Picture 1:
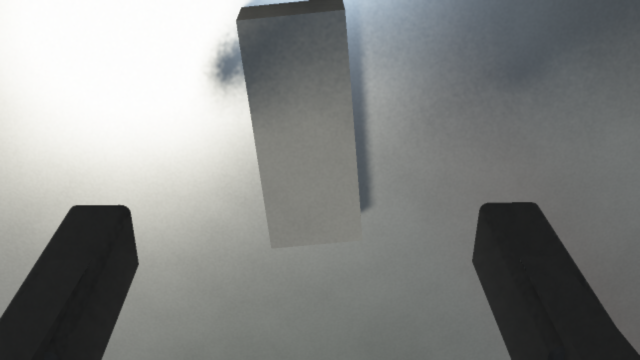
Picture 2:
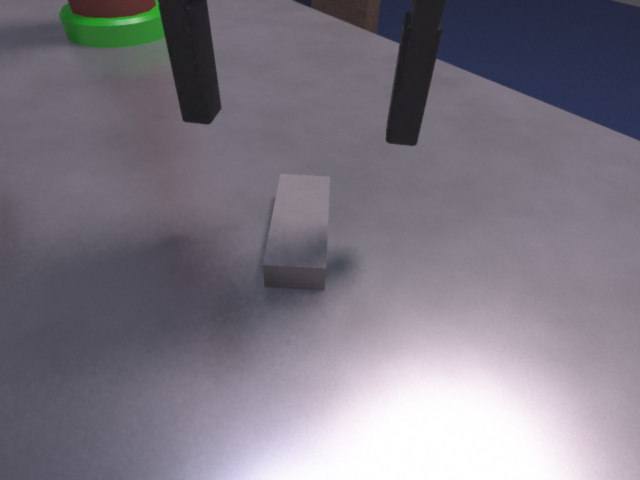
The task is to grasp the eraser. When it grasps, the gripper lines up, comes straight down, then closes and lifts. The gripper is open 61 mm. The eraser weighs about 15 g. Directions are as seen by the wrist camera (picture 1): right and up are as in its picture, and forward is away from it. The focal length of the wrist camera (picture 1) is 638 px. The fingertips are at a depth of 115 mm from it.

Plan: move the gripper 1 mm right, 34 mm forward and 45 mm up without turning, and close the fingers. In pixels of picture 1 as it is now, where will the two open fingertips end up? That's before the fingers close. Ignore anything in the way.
(182, 29) and (443, 29)

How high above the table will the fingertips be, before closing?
4 mm

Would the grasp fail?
No

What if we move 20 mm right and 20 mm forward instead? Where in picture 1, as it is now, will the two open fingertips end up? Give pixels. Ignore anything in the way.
(260, 228) and (548, 226)

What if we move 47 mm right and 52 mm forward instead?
(374, 219) and (606, 217)

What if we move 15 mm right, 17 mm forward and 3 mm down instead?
(234, 242) and (529, 240)
